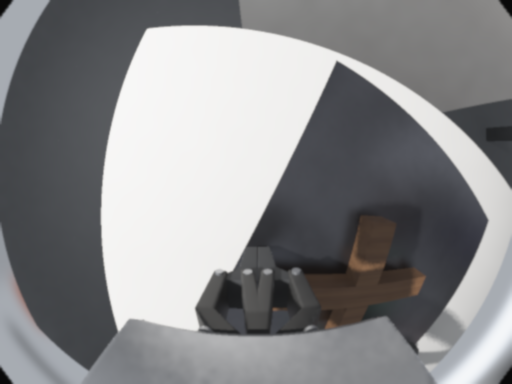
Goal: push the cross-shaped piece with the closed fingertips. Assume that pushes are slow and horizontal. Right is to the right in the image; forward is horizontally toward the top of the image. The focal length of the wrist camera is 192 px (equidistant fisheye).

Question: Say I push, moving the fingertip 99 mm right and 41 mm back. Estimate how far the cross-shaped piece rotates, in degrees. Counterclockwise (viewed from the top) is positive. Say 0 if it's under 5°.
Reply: 0

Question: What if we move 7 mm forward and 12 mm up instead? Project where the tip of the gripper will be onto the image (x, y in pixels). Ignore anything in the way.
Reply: (257, 259)

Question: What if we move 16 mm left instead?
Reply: (235, 259)

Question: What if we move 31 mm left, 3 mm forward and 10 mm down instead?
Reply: (217, 249)

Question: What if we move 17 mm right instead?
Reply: (280, 259)

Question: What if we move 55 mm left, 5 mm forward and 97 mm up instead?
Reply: (106, 349)
